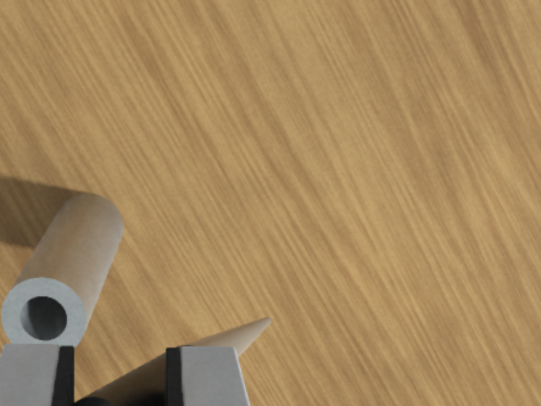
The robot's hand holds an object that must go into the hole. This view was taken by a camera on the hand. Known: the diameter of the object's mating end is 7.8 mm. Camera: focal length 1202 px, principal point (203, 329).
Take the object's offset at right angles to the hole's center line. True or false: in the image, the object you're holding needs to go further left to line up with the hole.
True
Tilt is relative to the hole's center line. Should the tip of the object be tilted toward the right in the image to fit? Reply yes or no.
no
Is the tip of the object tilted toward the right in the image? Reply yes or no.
yes
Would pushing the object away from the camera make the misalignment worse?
No
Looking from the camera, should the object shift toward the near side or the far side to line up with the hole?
Far side
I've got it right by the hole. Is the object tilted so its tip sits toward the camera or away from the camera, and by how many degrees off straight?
Tip away from the camera, 8°
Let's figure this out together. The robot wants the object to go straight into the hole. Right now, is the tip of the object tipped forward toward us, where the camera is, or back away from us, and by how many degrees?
Back away from us, 8 degrees.
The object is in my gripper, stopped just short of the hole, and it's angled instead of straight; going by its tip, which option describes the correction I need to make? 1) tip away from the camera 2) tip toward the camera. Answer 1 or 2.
2
